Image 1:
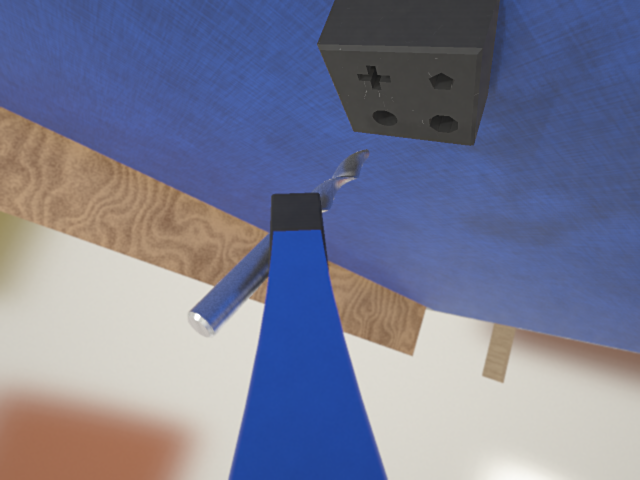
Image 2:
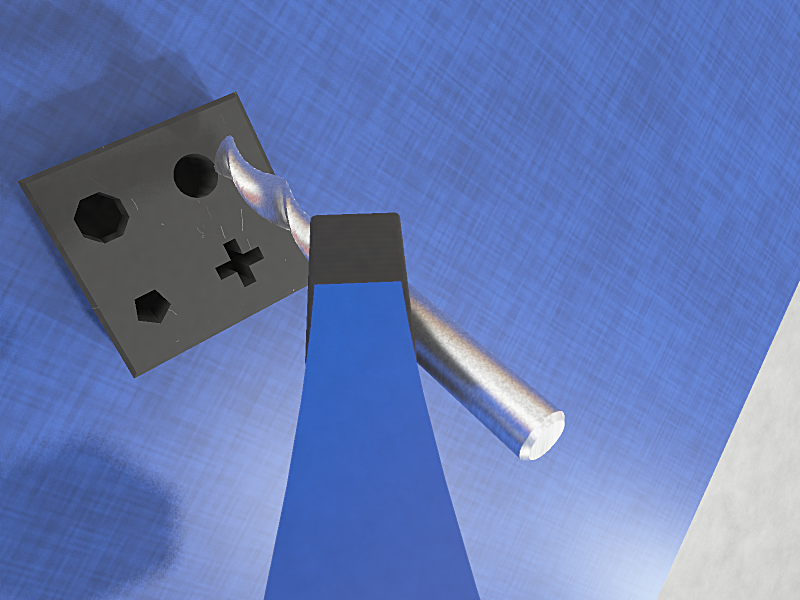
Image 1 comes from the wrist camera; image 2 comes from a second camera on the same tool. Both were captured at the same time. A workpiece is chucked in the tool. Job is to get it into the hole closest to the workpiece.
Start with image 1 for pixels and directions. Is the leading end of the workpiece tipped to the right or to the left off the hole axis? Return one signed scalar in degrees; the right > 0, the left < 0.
14.9
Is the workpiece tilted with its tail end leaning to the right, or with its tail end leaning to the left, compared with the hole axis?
Left
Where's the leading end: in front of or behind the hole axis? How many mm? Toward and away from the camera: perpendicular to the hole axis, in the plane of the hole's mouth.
3.9 mm behind
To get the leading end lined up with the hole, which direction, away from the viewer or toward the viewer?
Toward
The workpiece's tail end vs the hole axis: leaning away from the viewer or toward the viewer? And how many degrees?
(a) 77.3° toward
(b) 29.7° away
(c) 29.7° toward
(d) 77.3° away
c
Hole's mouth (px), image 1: (384, 118)
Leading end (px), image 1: (362, 156)
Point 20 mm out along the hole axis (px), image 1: (370, 159)
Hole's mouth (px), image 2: (196, 175)
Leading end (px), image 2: (224, 154)
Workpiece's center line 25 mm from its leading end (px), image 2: (282, 206)
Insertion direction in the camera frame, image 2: [-0.44, -0.12, 0.89]
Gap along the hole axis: 18.1 mm
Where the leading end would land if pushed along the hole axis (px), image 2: (209, 159)
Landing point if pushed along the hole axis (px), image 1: (375, 120)
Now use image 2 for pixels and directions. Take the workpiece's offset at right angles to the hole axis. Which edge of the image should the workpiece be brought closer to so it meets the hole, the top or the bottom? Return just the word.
bottom
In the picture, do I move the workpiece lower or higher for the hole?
Move it lower in the picture.
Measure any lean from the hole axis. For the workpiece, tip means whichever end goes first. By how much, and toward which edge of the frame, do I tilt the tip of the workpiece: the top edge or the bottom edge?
27.5° toward the bottom edge
